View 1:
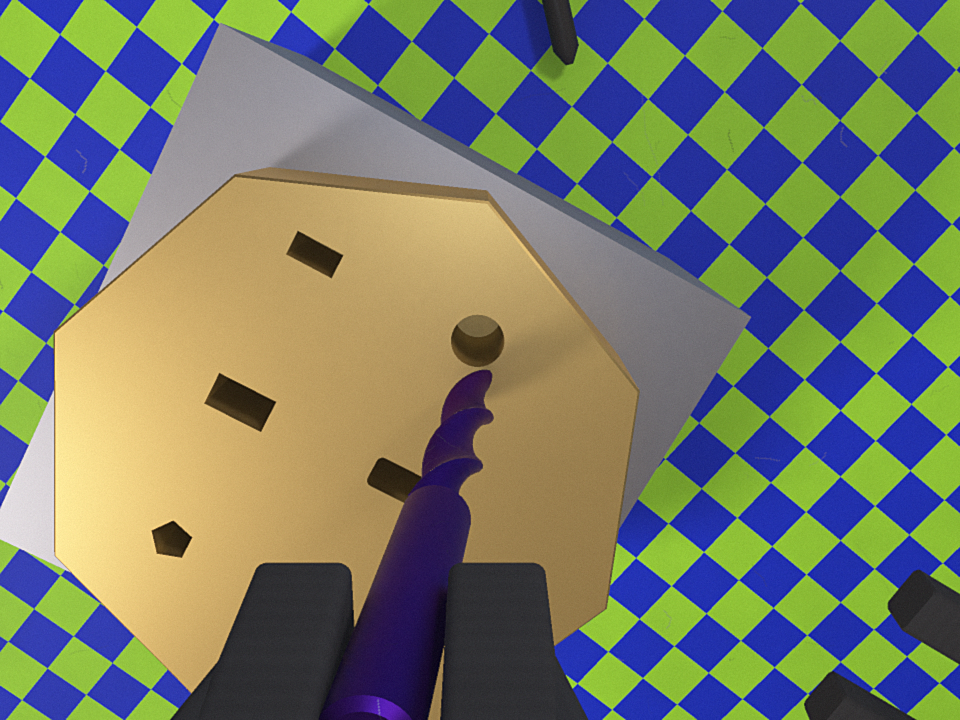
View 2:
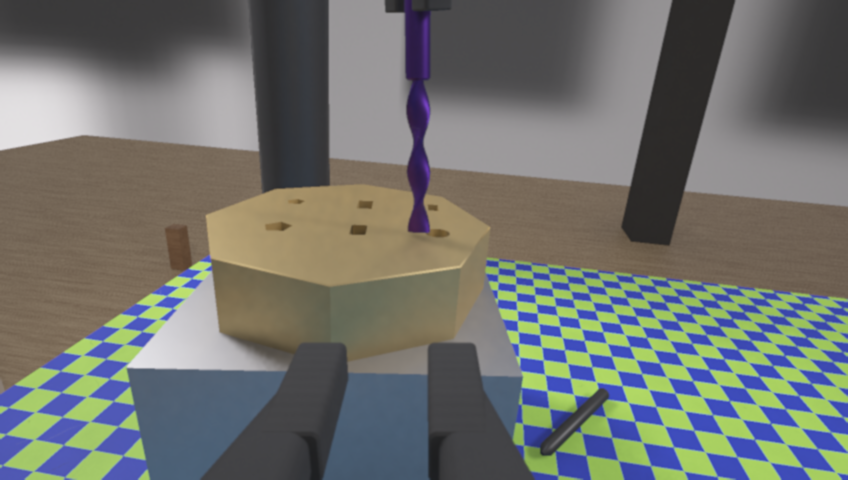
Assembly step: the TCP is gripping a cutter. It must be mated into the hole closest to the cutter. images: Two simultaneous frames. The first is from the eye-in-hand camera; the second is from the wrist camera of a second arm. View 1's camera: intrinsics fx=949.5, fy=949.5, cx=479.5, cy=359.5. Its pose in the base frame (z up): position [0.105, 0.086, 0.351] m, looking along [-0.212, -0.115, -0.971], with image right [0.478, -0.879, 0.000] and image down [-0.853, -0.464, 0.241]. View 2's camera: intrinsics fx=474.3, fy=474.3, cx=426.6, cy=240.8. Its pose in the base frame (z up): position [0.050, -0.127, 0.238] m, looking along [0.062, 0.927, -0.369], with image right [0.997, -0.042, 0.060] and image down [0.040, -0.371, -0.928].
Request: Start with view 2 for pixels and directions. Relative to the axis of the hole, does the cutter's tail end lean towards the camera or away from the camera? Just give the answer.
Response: Away

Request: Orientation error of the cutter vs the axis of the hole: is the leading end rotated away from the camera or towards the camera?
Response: Towards

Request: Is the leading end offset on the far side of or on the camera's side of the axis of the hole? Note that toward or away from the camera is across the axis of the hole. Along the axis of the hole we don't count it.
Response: Camera's side

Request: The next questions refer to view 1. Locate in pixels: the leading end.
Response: (475, 388)

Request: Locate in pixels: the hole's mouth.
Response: (477, 341)

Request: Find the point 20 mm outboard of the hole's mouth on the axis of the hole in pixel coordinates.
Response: (477, 365)

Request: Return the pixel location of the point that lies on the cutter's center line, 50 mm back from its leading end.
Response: (446, 484)

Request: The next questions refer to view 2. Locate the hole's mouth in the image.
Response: (437, 233)

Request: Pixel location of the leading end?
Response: (418, 231)

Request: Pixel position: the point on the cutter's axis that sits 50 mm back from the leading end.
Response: (418, 110)

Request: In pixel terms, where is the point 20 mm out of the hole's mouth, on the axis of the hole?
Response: (440, 188)

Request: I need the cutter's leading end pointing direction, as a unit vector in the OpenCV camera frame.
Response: [0.00, 0.95, 0.31]

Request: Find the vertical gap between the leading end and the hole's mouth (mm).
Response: 1.9 mm

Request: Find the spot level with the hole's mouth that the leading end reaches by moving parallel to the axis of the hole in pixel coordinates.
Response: (418, 235)

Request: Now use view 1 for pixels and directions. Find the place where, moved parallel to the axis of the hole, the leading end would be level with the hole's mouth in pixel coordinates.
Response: (475, 386)
